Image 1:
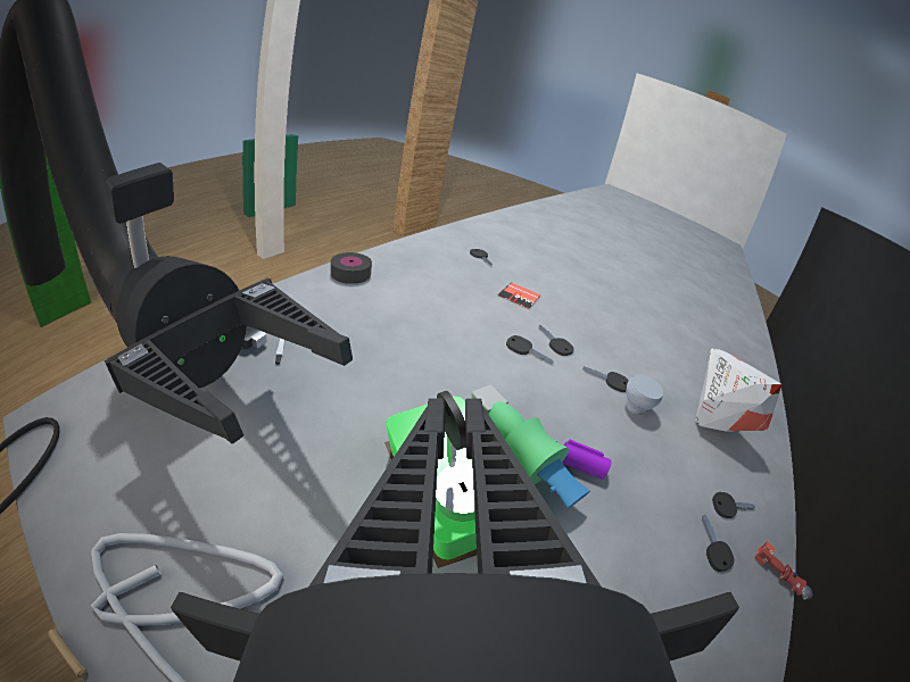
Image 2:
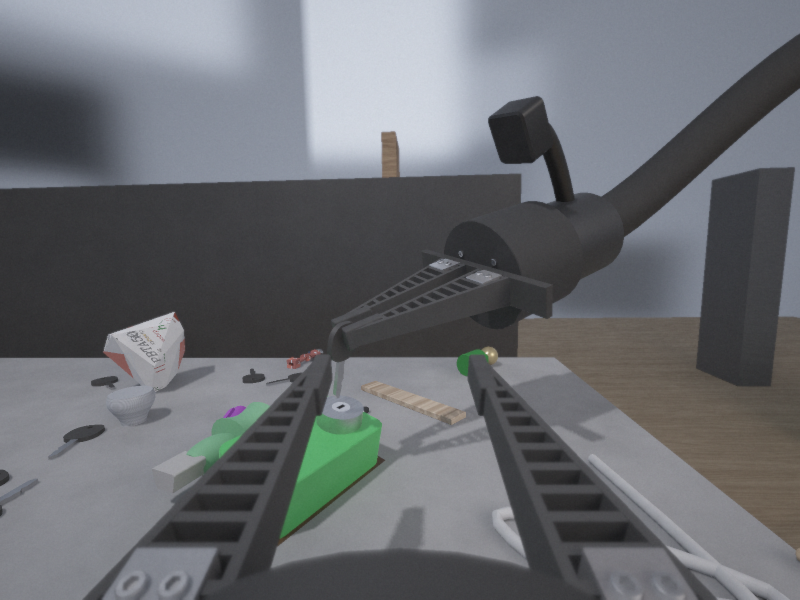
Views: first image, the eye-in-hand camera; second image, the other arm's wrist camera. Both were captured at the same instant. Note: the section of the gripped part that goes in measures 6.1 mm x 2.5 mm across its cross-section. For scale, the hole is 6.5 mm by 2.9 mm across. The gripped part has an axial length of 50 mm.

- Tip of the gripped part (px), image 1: (452, 465)
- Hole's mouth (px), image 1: (463, 487)
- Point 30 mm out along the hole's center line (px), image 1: (464, 456)
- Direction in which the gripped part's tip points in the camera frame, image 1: [0.00, 0.76, 0.65]
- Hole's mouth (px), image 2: (341, 406)
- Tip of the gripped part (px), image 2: (336, 397)
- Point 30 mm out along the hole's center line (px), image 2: (346, 365)
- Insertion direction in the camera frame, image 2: [-0.14, 0.96, 0.23]
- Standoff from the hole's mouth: 11 mm
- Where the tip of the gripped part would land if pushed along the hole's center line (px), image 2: (335, 412)
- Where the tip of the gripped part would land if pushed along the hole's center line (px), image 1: (452, 476)

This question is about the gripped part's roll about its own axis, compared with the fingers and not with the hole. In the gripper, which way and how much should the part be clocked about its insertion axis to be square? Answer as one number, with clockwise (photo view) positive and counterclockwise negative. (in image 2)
25.1°

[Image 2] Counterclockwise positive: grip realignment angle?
-25.1°

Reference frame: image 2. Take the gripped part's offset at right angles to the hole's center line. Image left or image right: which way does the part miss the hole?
Image left

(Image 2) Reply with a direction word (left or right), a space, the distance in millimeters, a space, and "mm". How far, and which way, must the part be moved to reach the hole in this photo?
right 3 mm

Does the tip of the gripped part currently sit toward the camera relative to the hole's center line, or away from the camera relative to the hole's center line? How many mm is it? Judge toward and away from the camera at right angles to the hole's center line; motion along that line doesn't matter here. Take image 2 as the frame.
Toward, 8 mm

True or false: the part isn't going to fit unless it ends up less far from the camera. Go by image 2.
False

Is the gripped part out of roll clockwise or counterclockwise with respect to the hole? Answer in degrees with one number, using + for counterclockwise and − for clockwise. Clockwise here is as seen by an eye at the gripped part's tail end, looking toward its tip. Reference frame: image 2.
1.3
